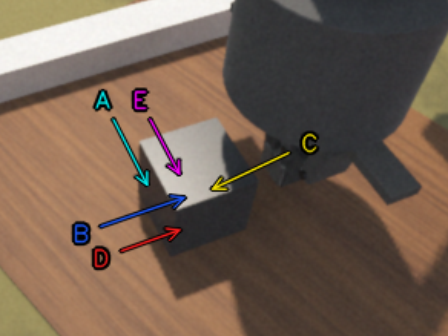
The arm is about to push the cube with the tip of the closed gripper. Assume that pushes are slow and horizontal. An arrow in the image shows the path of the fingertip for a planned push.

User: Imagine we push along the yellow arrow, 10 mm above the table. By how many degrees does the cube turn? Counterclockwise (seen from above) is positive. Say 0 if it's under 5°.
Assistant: 0

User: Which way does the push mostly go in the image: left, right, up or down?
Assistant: left
